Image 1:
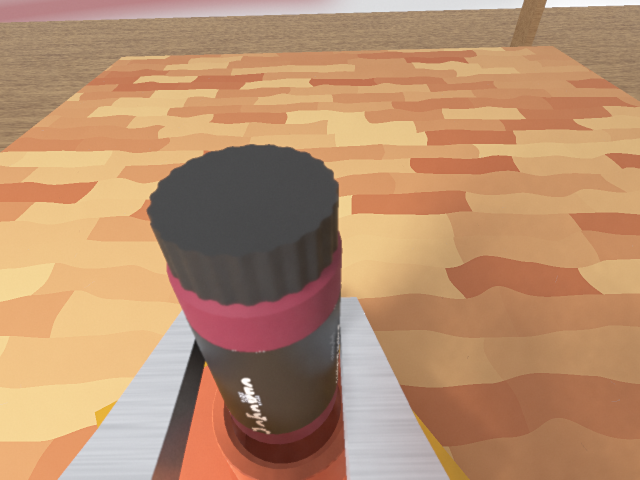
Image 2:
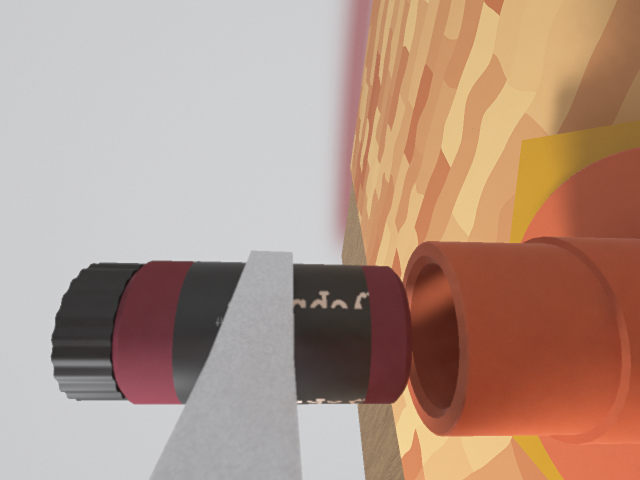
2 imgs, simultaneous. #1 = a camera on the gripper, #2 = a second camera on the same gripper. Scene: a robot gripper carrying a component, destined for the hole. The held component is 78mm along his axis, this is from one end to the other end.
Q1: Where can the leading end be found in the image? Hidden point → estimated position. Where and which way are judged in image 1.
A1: (282, 386)
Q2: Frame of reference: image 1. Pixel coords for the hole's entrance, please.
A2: (285, 399)
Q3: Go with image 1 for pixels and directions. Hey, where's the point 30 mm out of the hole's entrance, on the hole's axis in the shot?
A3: (276, 353)
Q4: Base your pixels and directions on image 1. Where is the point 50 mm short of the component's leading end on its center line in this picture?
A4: (264, 289)
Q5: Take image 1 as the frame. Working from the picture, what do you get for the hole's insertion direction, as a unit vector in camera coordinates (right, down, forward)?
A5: [0.03, 0.73, 0.68]
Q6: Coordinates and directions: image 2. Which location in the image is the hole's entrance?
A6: (424, 332)
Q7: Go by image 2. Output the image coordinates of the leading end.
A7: (393, 331)
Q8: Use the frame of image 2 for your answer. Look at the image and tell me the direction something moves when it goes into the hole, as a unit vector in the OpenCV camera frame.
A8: [1.00, 0.02, 0.07]
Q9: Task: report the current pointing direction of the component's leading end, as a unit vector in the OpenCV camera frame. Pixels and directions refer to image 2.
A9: [1.00, 0.03, 0.07]
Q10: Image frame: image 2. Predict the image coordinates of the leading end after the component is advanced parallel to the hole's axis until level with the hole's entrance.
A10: (424, 332)
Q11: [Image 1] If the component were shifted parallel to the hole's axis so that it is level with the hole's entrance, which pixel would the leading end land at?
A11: (285, 398)
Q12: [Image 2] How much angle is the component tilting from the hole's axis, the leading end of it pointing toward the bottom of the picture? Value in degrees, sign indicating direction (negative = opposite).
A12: 0
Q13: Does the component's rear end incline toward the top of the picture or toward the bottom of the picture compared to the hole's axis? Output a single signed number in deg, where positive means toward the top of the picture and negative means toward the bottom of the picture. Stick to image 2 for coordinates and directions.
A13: 0
